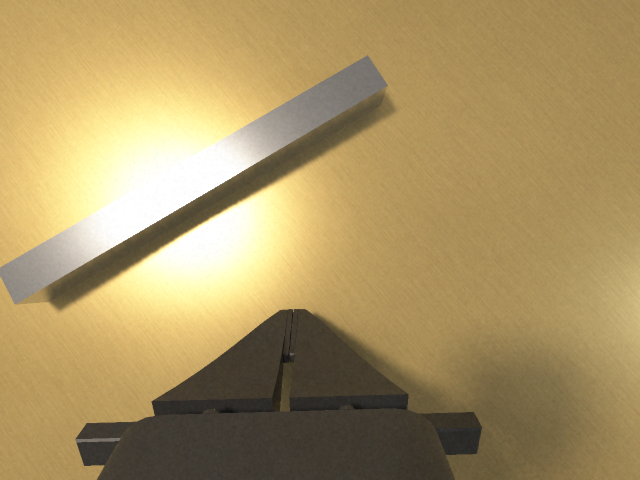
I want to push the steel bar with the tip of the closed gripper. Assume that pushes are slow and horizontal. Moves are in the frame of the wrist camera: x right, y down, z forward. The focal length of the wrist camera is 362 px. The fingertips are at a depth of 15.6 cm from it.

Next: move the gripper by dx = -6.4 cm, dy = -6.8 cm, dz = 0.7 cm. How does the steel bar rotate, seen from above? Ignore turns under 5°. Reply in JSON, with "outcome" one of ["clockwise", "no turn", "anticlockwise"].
{"outcome": "clockwise"}

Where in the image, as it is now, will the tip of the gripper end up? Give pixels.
(152, 159)
